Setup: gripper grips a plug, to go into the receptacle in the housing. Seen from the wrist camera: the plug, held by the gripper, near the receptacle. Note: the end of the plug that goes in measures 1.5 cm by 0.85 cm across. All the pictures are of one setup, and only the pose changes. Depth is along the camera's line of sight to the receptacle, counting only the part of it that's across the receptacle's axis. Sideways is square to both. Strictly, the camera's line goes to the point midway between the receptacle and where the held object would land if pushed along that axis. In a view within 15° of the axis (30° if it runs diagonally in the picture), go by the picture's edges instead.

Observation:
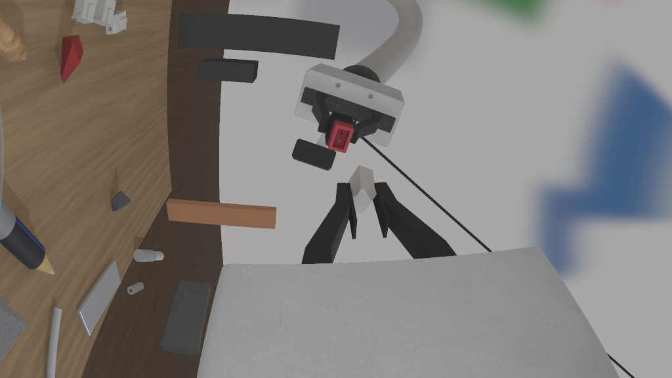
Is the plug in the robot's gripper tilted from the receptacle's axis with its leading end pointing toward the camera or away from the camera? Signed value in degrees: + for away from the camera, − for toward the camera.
-9
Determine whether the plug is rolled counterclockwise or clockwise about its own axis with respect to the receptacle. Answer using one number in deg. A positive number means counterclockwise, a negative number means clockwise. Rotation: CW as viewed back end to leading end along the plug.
-7
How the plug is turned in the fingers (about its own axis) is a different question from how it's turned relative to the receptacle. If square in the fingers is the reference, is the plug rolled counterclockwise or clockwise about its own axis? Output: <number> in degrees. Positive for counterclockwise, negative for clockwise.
-23

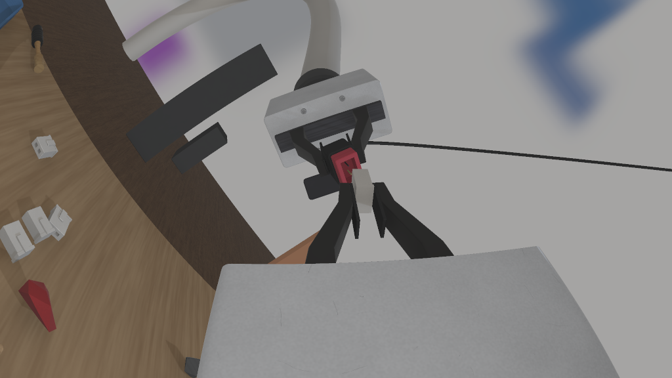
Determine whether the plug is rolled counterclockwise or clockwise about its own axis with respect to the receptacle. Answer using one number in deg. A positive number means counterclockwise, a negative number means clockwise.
-18
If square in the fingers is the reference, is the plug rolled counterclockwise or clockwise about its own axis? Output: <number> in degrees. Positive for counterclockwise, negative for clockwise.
0

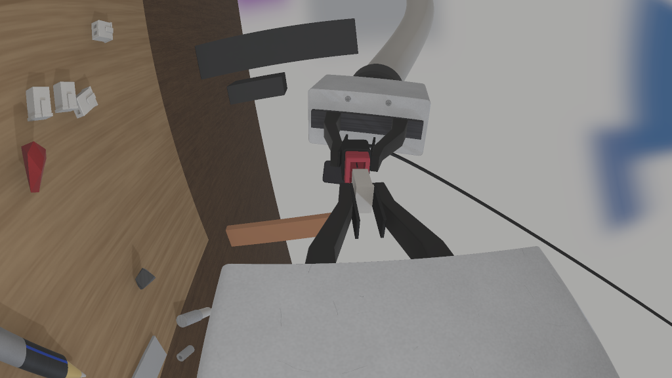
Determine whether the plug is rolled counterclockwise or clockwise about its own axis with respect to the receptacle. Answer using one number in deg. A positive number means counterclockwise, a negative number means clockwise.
0
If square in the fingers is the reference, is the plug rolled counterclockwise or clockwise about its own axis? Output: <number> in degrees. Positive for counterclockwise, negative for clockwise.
0

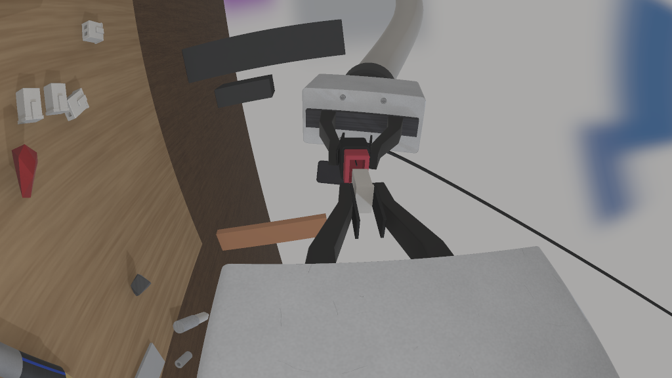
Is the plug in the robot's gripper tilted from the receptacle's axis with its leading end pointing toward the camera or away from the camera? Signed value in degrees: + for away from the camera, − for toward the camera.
0
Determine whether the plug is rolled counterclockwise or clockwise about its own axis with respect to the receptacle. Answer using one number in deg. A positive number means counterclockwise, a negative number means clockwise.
0
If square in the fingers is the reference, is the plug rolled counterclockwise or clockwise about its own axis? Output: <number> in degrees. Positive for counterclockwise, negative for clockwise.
0

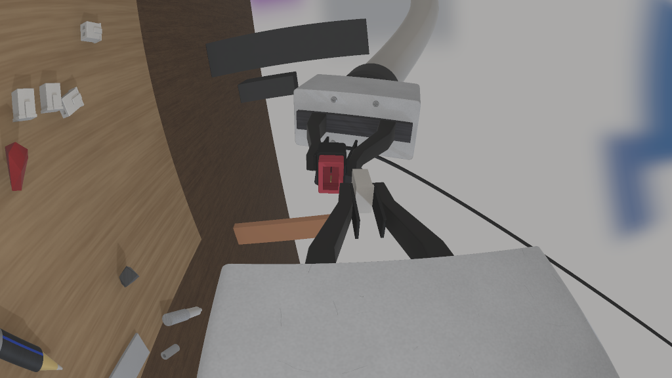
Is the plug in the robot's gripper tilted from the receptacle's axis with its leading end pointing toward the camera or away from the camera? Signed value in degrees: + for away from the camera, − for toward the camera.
0
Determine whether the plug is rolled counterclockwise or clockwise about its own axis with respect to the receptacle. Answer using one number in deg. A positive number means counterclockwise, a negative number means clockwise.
0
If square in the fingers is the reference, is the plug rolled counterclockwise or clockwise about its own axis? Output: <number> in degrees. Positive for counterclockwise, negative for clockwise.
0

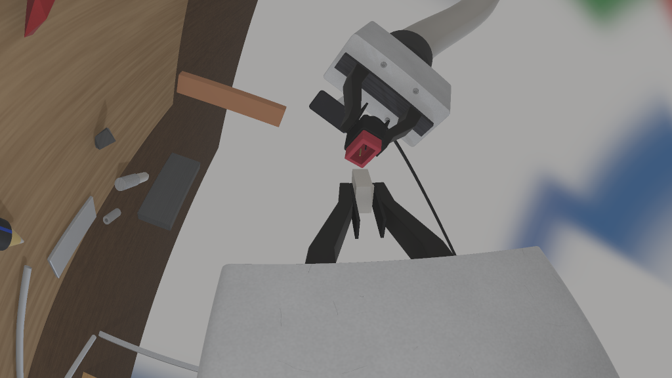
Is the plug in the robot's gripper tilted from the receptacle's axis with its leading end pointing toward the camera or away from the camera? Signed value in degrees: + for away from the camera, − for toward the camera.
17
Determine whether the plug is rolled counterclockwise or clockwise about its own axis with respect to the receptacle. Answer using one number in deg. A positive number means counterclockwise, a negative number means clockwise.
30
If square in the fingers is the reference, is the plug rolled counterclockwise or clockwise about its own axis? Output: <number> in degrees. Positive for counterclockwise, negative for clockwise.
0

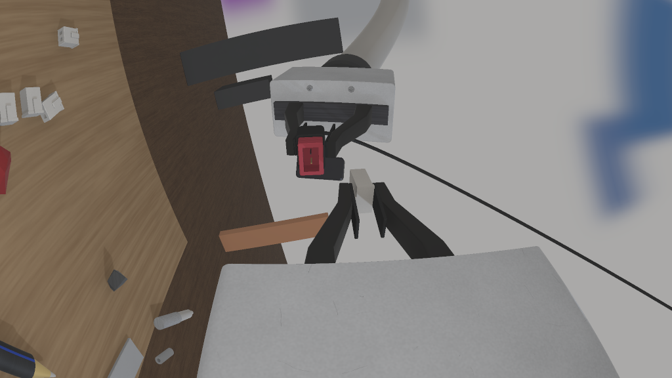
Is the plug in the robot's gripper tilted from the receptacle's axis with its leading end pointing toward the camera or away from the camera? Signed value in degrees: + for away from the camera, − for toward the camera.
-1
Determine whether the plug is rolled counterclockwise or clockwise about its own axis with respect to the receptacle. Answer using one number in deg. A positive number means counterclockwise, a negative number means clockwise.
-2
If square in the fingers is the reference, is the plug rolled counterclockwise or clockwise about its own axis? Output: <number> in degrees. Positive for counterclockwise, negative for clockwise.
0

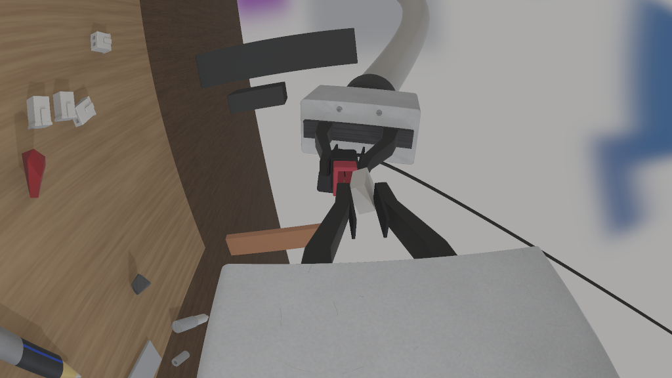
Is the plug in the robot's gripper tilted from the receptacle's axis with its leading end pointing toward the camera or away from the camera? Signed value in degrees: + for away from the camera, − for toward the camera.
-1
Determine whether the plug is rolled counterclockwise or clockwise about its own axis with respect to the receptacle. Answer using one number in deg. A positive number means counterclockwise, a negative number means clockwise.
24
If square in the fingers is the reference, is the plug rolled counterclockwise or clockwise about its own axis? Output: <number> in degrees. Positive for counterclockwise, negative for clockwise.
25
